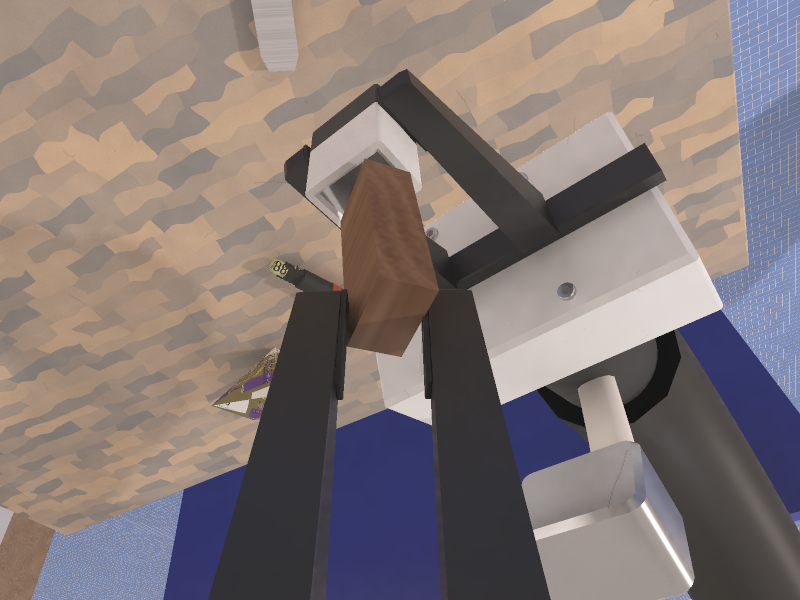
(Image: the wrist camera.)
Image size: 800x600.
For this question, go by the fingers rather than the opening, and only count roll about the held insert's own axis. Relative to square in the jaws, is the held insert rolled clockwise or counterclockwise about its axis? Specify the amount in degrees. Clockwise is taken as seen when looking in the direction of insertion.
clockwise, 22°
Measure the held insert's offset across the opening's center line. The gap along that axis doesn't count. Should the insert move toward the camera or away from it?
away
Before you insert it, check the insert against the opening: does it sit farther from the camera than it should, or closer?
Closer
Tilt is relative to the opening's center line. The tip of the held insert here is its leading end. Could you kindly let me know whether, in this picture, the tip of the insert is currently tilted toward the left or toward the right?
The tip is tilted toward the left.
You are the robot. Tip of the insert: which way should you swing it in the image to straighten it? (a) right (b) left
a
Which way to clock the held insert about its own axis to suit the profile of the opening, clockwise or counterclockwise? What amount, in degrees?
clockwise, 30°
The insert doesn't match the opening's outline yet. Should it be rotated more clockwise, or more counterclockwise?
It should be rotated more clockwise.
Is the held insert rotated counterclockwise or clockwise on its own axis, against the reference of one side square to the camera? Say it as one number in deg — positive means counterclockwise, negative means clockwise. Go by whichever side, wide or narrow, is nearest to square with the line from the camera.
-27
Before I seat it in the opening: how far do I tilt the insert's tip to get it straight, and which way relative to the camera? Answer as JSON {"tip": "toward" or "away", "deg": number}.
{"tip": "toward", "deg": 4}
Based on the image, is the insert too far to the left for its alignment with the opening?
No
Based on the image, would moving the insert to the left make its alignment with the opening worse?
No
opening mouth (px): (363, 191)
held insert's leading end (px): (374, 197)
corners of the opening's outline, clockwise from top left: (319, 195), (377, 153), (408, 186), (351, 225)
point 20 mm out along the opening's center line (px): (363, 256)
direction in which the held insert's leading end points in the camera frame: [-0.11, -0.66, 0.74]
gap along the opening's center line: 3.3 mm
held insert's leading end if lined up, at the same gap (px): (363, 200)
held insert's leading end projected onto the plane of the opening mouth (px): (374, 187)
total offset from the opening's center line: 2.3 mm
